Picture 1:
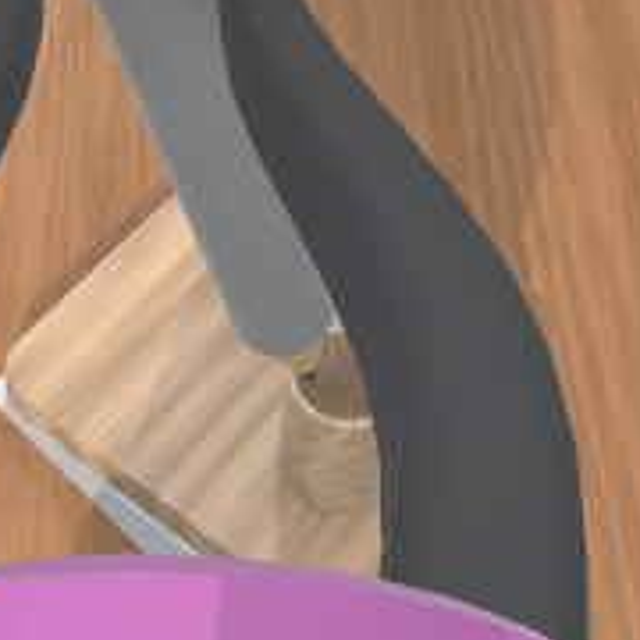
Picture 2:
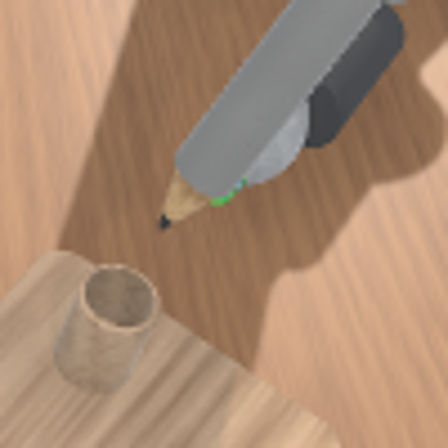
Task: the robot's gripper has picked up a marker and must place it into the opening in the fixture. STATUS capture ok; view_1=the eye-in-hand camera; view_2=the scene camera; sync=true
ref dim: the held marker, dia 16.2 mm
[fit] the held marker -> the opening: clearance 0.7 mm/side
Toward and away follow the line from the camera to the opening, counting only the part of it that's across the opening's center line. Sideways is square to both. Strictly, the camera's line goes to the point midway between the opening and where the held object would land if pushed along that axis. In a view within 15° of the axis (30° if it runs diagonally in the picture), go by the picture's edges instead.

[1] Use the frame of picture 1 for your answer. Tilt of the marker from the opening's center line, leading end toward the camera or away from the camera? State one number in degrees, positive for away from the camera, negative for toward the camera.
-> 9
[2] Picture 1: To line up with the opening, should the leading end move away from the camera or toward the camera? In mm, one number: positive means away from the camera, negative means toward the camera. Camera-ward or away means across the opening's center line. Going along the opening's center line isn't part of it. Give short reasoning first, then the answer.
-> Picture 1: leading end at (309, 376), opening at (345, 374)
Picture 2: leading end at (161, 228), opening at (119, 297)
Let g be the gap along the axis, d the offset away from picture 1's camera, and s the offset to the right in picture 1
s ≈ -5.7 mm
In picture 1 it looks -1.4 mm out along the axis: 0.59 g + 0.81 d + 0.01 s = -1.4
In picture 2 it looks 19.1 mm out along the axis: 0.64 g - 0.75 d - 0.18 s = 19.1
Solving: g = 14.2 mm, d = -12.0 mm
=> 12.0
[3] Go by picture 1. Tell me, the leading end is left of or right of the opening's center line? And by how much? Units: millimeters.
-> Left, 5.7 mm
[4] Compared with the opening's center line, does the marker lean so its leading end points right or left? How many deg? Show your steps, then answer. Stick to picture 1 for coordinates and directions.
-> Leading end at (309, 376)
50 mm back along its center line: (239, 193)
If it were straight, that would be at (336, 158)
The difference has a component of 89.5 px left
At about 7.24 px/mm, that's 89.5 / 7.24 = 12.4 mm
Its back end leans asin(12.4 / 50) = 14° that way, so its leading end points right
=> Right, 14°
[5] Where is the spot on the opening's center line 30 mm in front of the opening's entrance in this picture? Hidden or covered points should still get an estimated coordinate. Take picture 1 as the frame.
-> (362, 259)
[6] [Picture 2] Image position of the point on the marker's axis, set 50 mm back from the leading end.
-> (269, 88)
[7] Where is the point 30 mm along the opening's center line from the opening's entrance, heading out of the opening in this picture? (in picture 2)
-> (151, 220)
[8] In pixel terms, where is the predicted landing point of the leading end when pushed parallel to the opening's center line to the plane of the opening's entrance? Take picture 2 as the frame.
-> (145, 263)
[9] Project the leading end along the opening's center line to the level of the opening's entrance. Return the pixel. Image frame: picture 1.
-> (303, 429)
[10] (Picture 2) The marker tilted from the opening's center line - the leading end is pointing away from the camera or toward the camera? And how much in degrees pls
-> Toward, 12°
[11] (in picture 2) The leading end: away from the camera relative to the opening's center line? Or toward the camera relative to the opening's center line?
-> Away
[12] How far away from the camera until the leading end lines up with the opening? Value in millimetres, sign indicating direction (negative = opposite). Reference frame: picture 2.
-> -13.0
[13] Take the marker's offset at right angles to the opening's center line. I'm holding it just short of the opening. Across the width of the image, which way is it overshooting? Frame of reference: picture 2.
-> To the right.
